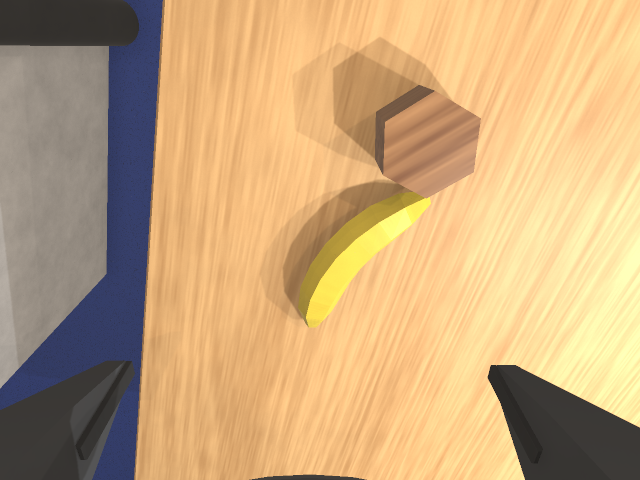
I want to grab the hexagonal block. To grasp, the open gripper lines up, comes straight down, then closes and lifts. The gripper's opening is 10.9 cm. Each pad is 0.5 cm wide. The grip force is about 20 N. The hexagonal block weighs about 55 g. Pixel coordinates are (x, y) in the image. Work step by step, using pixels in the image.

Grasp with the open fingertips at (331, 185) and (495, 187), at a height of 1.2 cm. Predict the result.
Way in: clear.
The fingers overlap it by 2.6 cm from their tips.
They meet a corner or a slope.
That's too steep for friction to hold.
Answer: It slips out as the fingers close.
